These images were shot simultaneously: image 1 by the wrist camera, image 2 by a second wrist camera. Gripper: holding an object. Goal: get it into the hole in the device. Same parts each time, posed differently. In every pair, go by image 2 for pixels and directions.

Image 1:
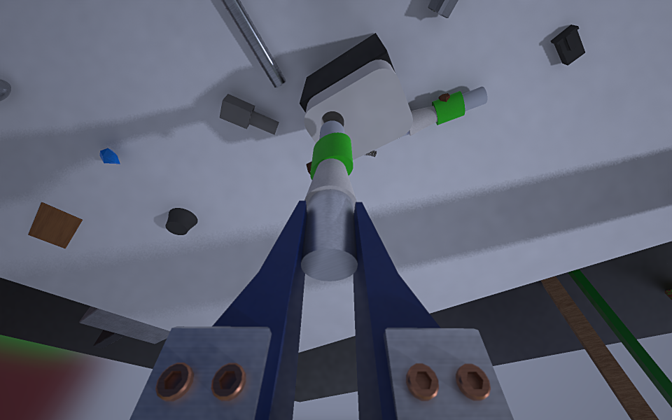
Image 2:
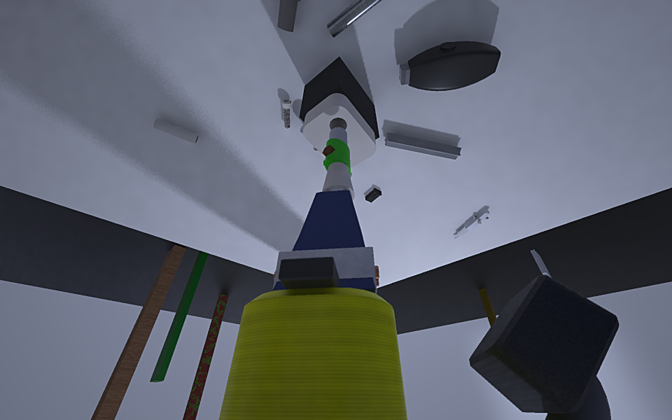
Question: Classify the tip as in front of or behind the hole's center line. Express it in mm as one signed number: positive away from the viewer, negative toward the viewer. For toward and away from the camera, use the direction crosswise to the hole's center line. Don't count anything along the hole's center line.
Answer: 0.0

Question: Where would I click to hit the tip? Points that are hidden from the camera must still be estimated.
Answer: [338, 134]

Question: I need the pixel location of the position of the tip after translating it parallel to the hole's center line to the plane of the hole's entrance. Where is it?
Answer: [338, 125]

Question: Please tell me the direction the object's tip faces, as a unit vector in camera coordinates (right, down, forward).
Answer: [0.00, -0.79, 0.61]

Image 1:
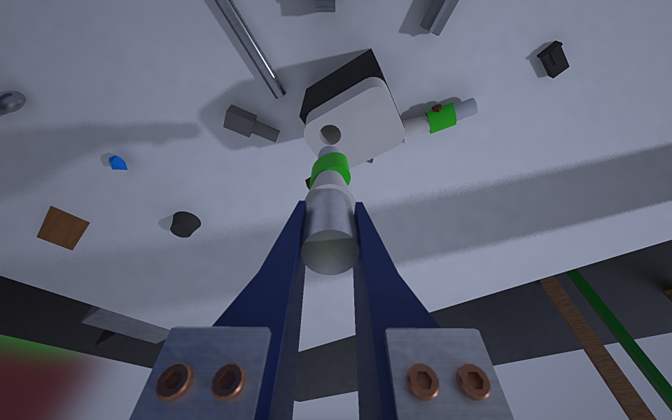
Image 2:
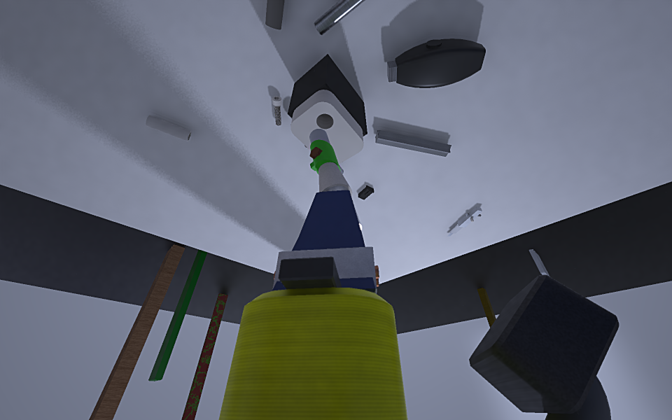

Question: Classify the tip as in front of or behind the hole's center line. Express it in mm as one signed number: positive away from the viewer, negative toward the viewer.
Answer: 1.1

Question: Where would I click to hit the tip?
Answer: [318, 136]

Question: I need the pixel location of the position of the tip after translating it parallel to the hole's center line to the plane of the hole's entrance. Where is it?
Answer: [319, 122]

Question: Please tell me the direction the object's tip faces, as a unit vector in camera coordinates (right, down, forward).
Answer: [-0.23, -0.76, 0.61]

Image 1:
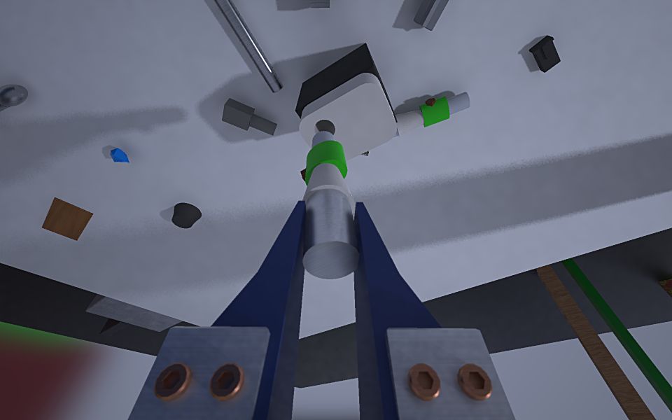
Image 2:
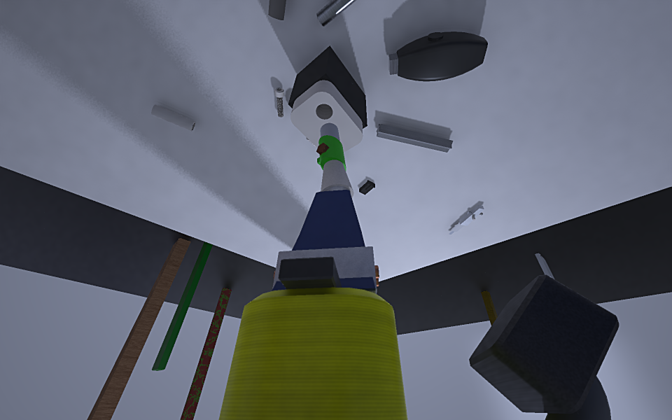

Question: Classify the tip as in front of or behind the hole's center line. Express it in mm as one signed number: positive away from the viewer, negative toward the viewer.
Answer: -0.9

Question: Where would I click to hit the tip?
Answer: [329, 130]

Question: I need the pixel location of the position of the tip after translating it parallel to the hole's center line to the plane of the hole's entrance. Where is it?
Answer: [330, 111]

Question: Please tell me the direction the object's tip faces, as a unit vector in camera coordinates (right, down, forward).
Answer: [-0.10, -0.81, 0.57]

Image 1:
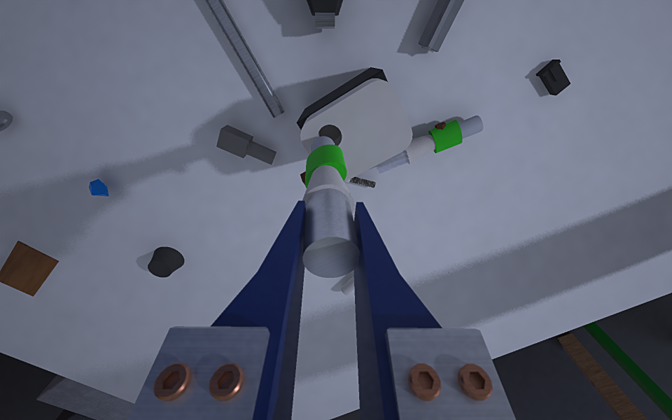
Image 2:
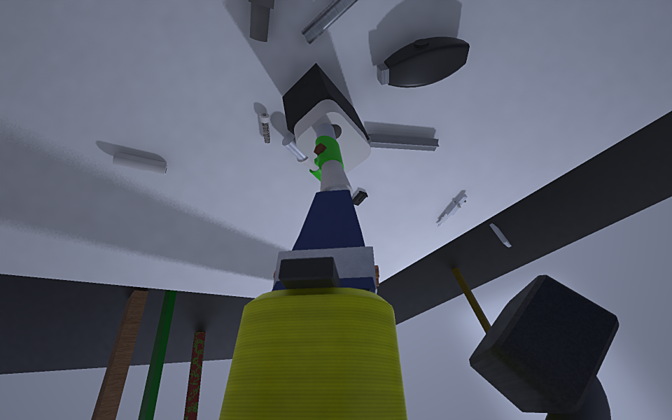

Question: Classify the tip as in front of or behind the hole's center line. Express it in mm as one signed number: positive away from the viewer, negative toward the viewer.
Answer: -4.2

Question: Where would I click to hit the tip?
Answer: [324, 130]

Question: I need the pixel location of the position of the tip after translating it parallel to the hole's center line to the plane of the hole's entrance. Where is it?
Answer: [324, 130]

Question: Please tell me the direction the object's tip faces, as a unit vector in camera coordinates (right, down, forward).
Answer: [-0.15, -0.81, 0.57]
